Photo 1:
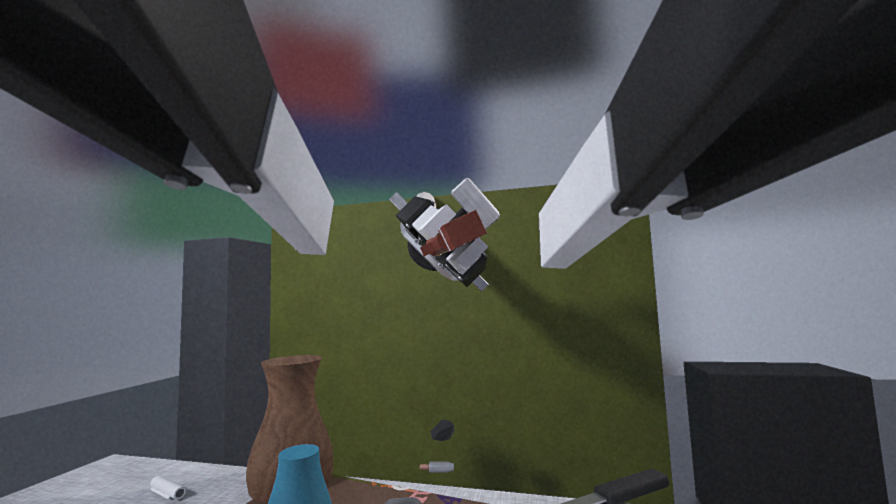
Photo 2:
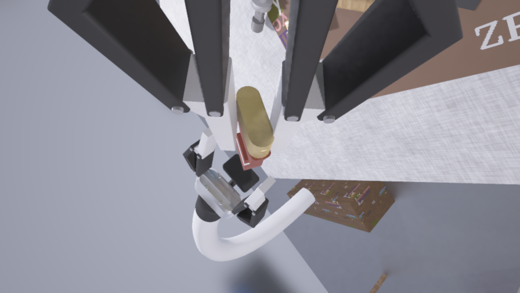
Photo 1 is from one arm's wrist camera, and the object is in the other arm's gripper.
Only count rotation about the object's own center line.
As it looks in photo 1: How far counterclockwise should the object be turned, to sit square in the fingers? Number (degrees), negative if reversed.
20
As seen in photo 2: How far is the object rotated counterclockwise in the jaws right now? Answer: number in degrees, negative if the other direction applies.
20
